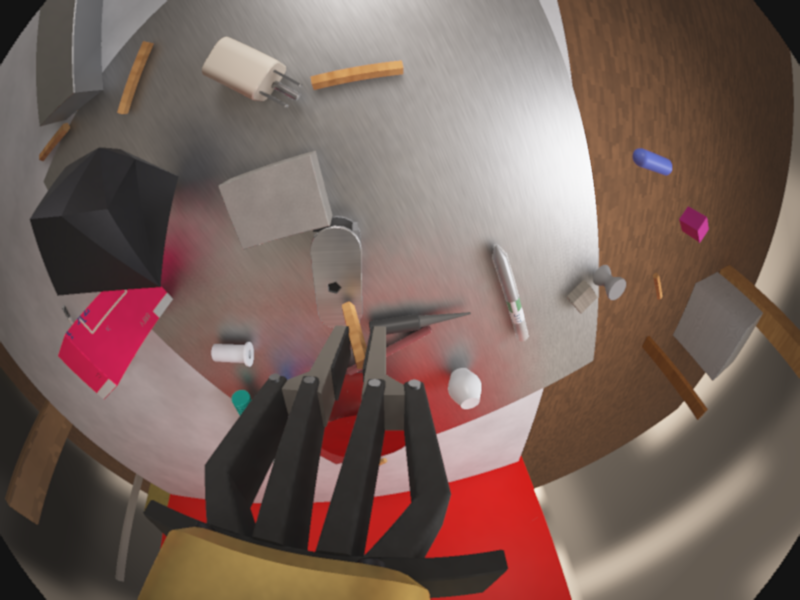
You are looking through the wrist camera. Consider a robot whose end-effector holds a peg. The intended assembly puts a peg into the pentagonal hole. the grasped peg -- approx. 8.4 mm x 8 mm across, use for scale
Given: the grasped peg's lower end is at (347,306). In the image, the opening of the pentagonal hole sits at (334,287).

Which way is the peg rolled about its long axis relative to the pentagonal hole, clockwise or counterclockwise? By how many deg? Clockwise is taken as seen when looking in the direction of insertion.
counterclockwise, 2 deg

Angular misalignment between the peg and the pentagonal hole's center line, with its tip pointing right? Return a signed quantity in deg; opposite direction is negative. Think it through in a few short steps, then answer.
Tip at (347,306)
30 mm back along its center line: (356,339)
If it were straight, that would be at (347,338)
The difference has a component of 9.2 px right
At about 1.77 px/mm, that's 9.2 / 1.77 = 5.2 mm
Its rear end leans asin(5.2 / 30) = 10° that way, so its tip points left
Final answer: -10

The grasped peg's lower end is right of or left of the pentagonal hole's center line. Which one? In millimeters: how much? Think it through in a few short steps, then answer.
Tip at (347,306), pentagonal hole at (334,287)
Gap along the axis ≈ 4.5 mm
Pushed straight in, it lands at (347,302)
Its miss has a component of 14.4 px right
Scale that way ≈ 1.55 px/mm
Offset = 14.4 / 1.55 = 9.3 mm
Final answer: right, 9.3 mm

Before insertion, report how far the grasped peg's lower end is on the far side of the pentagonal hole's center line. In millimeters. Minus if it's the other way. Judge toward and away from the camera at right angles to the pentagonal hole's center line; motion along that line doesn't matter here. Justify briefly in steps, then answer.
Tip at (347,306), pentagonal hole at (334,287)
Gap along the axis ≈ 4.5 mm
Pushed straight in, it lands at (347,302)
Its miss has a component of 14.1 px away from the camera
Scale that way ≈ 1.29 px/mm
Offset = 14.1 / 1.29 = 10.9 mm
Final answer: 10.9

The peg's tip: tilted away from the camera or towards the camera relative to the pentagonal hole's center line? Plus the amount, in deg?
towards, 1 deg
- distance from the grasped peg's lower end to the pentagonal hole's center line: 14.3 mm
